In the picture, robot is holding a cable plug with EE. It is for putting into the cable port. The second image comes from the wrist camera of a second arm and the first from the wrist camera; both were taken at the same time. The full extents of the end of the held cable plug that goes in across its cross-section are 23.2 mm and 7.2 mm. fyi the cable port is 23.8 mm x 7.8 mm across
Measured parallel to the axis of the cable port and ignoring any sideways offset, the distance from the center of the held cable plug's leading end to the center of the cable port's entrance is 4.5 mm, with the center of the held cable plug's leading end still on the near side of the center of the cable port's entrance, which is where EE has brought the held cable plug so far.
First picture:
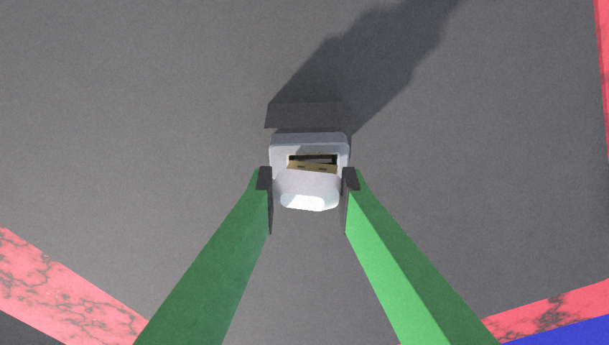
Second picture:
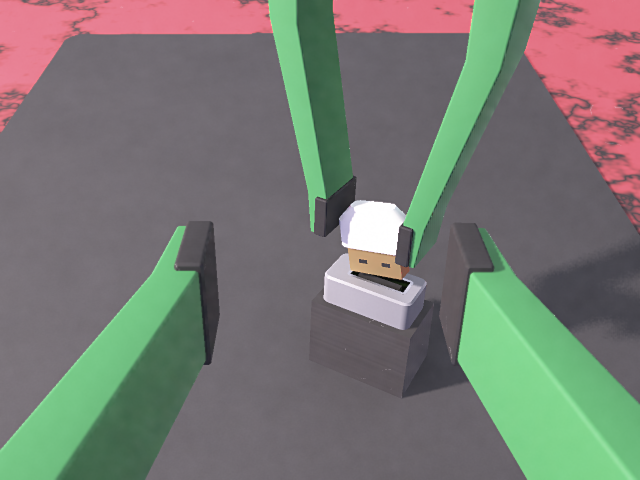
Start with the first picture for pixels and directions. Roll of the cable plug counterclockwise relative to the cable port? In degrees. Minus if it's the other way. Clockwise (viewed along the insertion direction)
-2
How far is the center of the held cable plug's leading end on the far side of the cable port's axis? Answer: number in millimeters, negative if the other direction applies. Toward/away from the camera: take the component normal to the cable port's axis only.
1.5
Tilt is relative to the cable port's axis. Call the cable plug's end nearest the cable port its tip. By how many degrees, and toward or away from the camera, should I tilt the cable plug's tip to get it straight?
3 degrees, toward the camera.
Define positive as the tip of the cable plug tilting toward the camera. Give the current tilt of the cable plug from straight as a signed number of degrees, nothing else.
-3
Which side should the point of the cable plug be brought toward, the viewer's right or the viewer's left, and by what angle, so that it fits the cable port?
The viewer's left, 12°
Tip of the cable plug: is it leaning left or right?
Right.
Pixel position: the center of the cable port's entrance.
(313, 161)
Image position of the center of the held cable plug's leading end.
(313, 169)
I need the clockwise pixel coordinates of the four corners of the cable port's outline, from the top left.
(288, 155), (337, 154), (336, 168), (289, 169)
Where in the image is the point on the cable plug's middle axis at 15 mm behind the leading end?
(308, 184)
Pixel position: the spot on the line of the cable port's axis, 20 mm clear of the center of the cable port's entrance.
(315, 183)
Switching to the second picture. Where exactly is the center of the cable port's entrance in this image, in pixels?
(380, 278)
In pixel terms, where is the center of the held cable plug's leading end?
(379, 271)
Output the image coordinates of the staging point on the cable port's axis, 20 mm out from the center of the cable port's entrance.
(384, 237)
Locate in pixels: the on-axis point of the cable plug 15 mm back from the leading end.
(376, 238)
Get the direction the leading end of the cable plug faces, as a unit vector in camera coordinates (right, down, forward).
[0.13, 0.88, 0.45]
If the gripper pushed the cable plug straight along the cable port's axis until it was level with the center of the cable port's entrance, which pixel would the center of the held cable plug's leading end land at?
(378, 280)
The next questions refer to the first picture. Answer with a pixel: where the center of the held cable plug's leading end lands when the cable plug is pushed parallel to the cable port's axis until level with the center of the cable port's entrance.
(313, 164)
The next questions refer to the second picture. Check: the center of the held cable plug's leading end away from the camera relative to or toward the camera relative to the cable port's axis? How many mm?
1.4 mm toward
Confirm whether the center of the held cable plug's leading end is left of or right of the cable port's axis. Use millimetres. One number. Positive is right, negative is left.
-0.5
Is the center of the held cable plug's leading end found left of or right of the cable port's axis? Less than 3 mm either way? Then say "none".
none
